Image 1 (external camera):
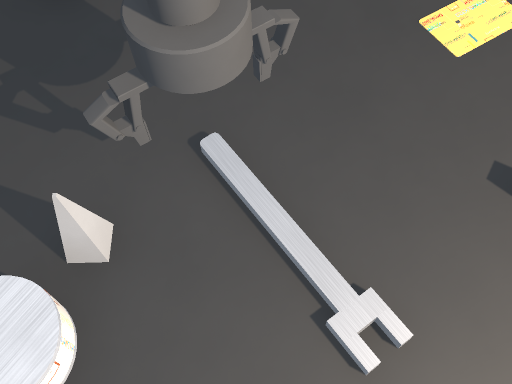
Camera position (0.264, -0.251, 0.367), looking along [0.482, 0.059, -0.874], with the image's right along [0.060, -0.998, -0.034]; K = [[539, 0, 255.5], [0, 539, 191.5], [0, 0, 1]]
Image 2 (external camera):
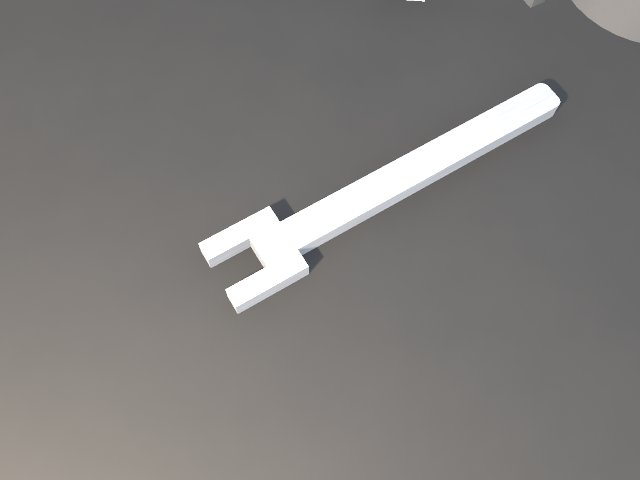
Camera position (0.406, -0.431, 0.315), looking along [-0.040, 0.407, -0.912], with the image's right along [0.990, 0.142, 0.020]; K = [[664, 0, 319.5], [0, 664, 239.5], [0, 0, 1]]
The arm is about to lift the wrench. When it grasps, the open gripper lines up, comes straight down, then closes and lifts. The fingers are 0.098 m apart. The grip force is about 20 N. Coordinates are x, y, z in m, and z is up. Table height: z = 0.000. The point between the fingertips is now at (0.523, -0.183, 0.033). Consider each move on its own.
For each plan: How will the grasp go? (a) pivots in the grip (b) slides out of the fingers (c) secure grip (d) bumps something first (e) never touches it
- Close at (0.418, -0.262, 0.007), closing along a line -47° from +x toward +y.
c
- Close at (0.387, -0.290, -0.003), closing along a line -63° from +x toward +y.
d
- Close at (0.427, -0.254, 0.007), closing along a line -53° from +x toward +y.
c
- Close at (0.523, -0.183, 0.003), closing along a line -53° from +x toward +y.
e
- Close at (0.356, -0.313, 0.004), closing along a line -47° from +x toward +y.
a
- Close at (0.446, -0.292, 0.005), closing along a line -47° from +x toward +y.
d
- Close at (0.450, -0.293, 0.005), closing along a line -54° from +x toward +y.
d
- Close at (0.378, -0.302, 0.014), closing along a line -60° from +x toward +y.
e
